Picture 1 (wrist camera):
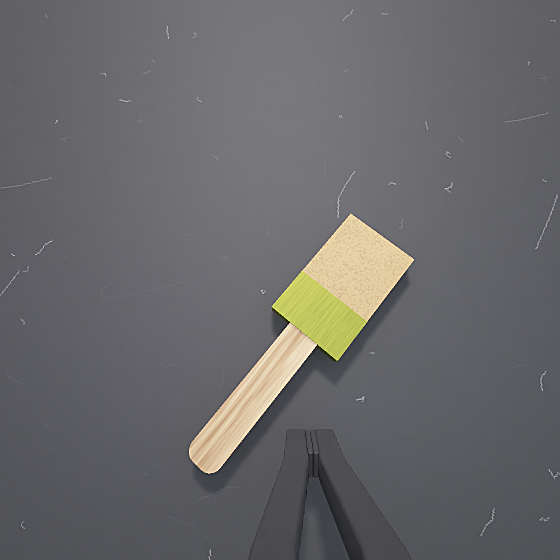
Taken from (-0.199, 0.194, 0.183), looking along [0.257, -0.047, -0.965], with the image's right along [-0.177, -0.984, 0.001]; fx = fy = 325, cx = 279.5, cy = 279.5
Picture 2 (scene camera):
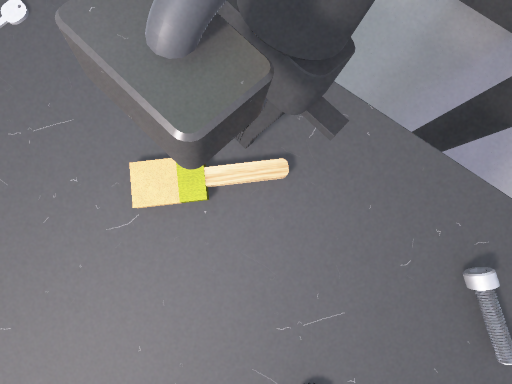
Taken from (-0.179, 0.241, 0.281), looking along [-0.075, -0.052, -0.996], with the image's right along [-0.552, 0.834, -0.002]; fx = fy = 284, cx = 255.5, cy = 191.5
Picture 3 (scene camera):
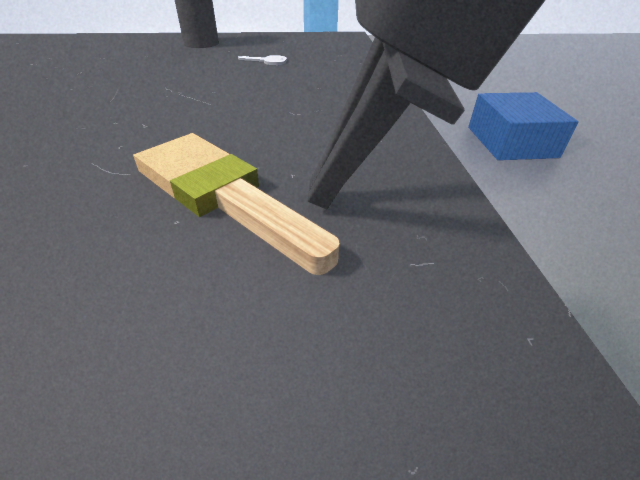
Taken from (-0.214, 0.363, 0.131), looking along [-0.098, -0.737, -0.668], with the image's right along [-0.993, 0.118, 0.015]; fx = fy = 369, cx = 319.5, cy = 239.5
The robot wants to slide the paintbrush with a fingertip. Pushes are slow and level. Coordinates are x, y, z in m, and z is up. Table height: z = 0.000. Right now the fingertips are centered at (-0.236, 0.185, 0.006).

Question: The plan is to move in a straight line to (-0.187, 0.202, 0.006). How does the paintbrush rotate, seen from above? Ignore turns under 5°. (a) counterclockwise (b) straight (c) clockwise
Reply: c
